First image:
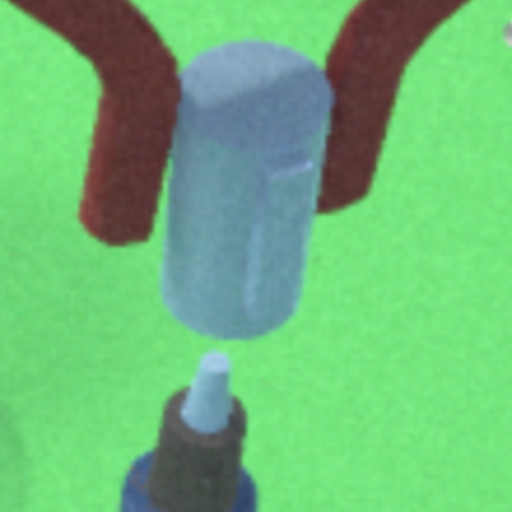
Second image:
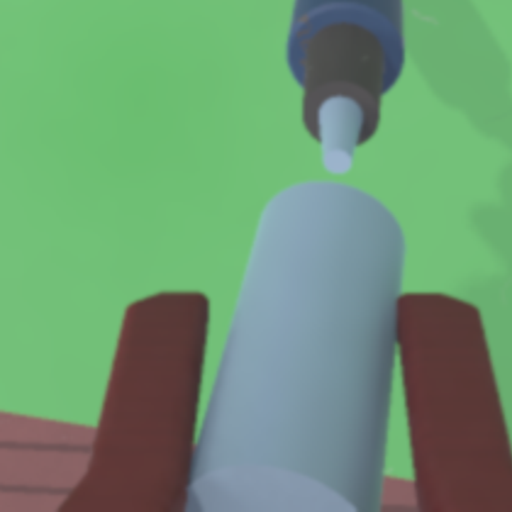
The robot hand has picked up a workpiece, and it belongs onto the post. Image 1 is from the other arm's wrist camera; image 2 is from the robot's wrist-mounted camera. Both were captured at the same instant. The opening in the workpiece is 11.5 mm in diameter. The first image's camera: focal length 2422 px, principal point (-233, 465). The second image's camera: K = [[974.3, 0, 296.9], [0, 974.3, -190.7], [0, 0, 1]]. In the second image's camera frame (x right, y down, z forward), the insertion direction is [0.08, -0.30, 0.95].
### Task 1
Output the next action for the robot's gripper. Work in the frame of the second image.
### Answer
Tilt the workpiece's tail end 5 deg right and 4 deg towards the camera, pivoting on its leading end. Then guide it straight on.
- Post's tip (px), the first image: (215, 362)
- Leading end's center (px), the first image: (230, 287)
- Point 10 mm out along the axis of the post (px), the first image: (228, 297)
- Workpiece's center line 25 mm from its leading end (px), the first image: (250, 122)
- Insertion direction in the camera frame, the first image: [0.01, 0.66, 0.75]
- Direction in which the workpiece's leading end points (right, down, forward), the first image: [0.08, 0.59, 0.81]
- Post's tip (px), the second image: (337, 161)
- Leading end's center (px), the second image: (331, 238)
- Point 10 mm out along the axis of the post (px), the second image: (333, 224)
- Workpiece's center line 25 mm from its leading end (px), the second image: (285, 484)
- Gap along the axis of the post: 11.7 mm
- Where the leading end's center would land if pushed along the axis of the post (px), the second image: (337, 163)
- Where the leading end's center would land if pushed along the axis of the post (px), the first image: (216, 363)

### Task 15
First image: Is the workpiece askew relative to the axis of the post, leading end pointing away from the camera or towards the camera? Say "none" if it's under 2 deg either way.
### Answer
Away
